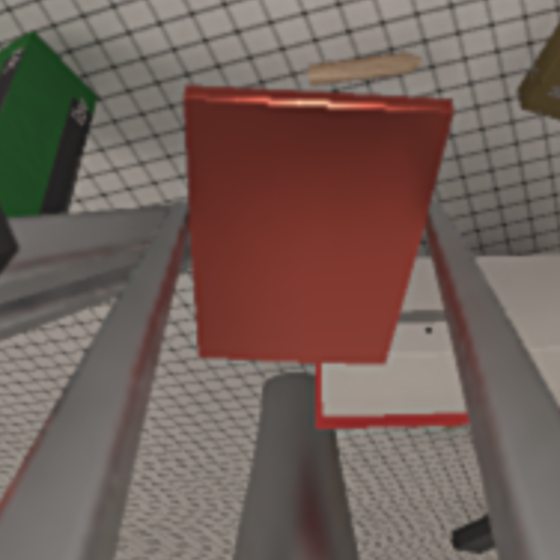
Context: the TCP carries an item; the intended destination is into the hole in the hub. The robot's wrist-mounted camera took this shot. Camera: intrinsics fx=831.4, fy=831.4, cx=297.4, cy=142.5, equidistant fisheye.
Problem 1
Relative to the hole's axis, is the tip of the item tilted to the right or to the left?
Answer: Left
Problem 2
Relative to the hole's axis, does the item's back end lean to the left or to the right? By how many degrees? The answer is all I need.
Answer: Right, 4°
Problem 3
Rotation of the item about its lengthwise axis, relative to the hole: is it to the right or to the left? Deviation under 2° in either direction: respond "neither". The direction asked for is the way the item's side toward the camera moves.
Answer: neither
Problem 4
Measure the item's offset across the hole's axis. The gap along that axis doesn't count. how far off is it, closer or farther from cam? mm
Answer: closer, 27.9 mm
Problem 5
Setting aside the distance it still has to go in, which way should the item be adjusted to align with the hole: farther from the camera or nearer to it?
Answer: Farther
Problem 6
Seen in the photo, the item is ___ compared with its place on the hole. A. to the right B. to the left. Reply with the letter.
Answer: B
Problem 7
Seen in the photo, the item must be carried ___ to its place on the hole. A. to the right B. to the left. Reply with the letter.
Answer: A
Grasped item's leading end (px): [292, 356]
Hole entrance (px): [426, 316]
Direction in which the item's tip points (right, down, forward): [-0.06, 0.71, 0.70]
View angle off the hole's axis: 35°
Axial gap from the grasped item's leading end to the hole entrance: 16.0 mm
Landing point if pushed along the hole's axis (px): [293, 385]
